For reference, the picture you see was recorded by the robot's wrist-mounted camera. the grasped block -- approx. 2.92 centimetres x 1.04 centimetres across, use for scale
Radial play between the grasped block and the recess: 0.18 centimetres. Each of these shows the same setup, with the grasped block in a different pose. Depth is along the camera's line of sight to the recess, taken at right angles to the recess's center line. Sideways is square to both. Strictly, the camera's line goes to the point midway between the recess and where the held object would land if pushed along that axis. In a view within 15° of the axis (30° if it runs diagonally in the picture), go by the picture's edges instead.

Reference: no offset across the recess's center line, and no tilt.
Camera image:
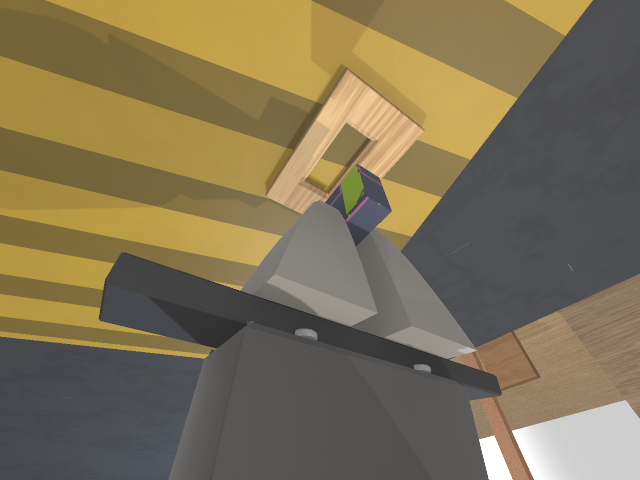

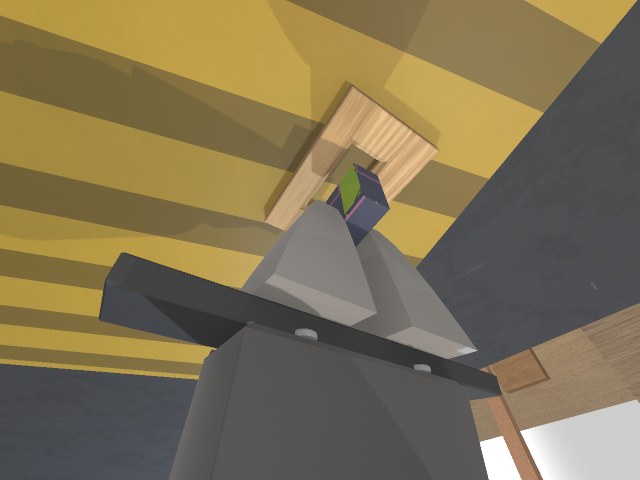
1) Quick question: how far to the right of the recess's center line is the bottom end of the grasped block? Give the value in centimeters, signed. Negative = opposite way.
-0.04
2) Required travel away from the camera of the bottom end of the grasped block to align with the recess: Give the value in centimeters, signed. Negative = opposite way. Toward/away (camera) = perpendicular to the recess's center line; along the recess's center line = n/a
0.15
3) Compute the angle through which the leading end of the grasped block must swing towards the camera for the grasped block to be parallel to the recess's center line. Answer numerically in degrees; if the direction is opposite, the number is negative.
0
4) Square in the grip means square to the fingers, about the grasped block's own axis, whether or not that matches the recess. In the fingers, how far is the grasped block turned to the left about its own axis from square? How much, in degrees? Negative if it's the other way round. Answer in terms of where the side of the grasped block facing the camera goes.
4
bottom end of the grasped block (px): (342, 199)

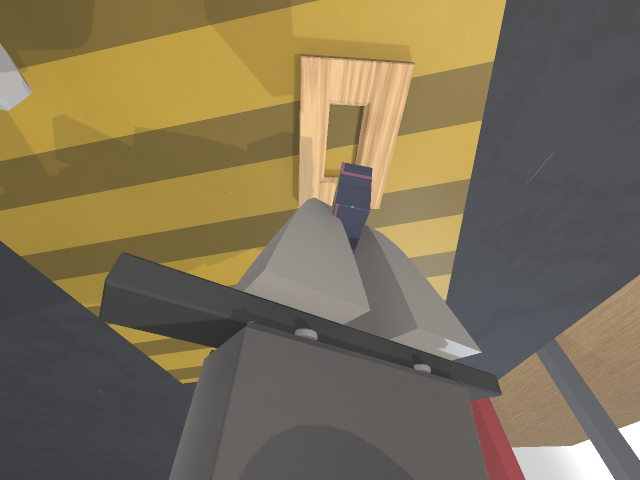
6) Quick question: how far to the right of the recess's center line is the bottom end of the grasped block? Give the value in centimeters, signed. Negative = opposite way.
-0.22
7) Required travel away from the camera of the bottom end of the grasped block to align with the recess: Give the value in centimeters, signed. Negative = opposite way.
-0.59
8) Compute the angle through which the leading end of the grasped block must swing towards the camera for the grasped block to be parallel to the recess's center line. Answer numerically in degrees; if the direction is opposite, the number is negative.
-6
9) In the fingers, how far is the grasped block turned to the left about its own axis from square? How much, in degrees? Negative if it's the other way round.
27
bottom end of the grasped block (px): (348, 196)

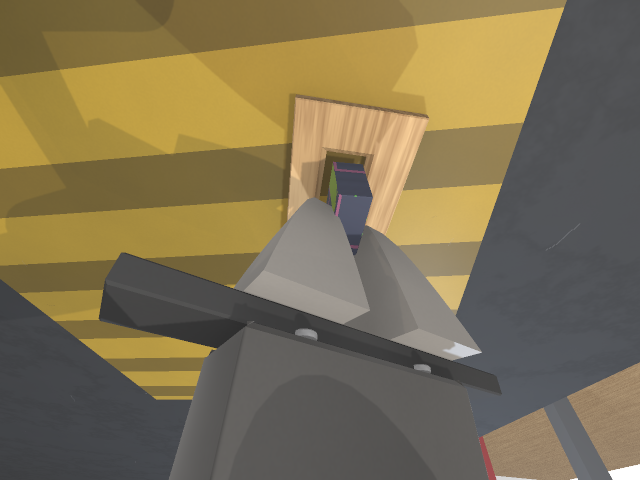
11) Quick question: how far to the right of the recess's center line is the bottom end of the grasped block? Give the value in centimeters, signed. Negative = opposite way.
0.08
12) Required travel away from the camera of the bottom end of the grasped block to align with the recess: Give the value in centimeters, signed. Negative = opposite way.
-0.03
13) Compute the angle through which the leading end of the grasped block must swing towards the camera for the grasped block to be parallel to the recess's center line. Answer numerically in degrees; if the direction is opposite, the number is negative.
-1
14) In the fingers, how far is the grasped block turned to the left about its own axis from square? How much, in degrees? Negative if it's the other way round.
27
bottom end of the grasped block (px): (340, 198)

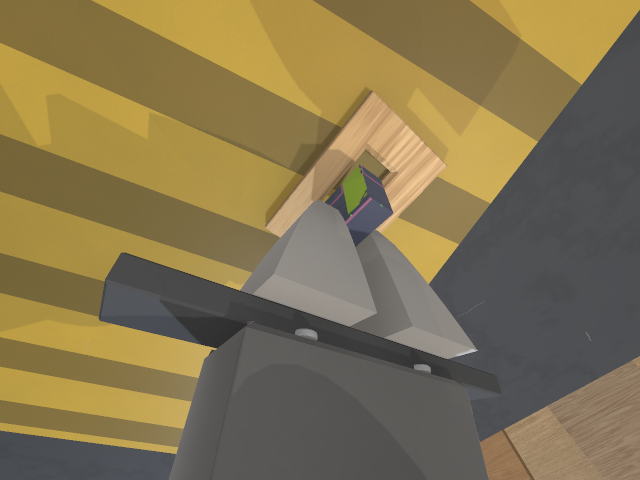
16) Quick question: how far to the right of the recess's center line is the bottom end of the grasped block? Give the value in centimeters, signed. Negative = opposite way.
-0.35
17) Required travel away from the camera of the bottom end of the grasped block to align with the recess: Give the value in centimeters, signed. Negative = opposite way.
0.22
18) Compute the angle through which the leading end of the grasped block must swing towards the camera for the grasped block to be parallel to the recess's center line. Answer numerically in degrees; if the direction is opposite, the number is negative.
-12
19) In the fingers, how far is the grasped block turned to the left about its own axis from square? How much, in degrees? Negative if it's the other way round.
-3
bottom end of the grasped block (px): (343, 199)

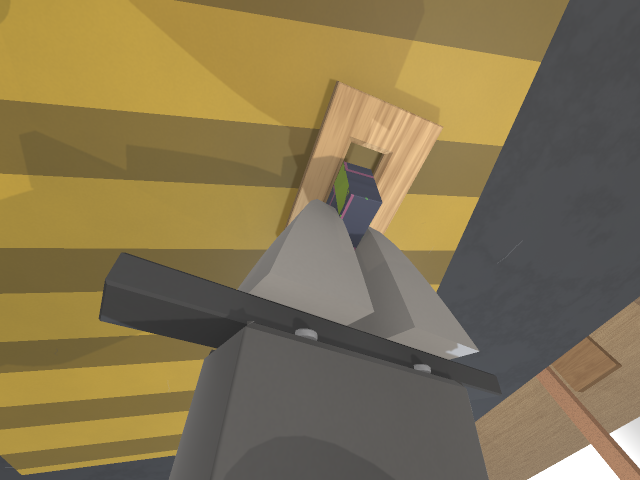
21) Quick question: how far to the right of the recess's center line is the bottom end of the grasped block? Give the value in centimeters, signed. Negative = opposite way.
-0.46
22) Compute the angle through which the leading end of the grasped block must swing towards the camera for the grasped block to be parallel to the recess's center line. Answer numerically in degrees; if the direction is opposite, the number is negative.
-5
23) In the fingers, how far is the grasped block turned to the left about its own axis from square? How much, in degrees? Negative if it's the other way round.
15
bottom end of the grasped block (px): (341, 198)

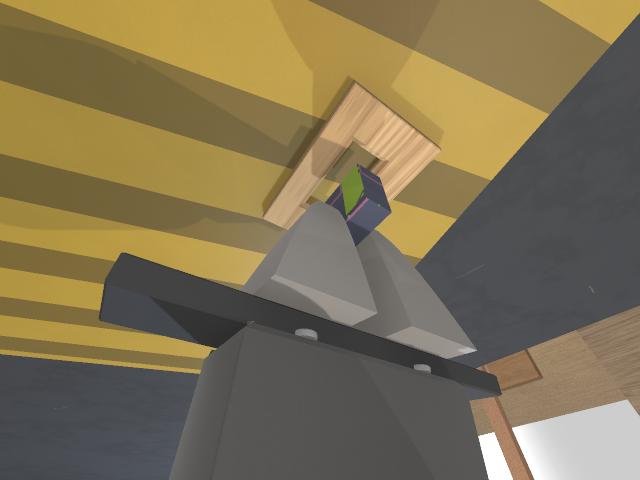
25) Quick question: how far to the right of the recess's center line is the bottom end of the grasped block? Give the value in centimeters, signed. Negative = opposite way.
0.00
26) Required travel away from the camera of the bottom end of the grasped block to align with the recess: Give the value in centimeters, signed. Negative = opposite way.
0.00
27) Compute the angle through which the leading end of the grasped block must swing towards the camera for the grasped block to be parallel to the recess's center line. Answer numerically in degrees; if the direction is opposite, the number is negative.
0
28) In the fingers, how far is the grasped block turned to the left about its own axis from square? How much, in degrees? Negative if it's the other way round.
0
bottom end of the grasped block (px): (343, 199)

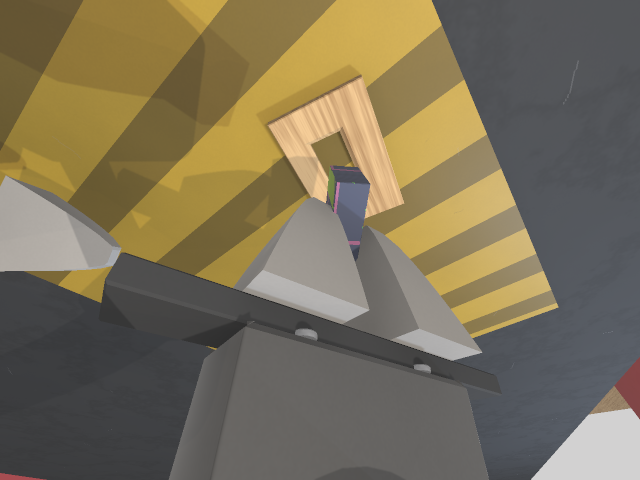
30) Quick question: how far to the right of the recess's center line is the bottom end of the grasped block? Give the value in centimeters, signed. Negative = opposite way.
-0.26
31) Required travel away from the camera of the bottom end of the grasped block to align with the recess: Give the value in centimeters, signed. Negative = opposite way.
0.30
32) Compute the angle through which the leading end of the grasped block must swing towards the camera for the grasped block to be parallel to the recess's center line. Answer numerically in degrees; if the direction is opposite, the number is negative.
14
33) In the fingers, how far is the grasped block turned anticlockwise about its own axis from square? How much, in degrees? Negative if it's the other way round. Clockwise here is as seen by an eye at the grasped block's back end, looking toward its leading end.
27
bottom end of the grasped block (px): (339, 204)
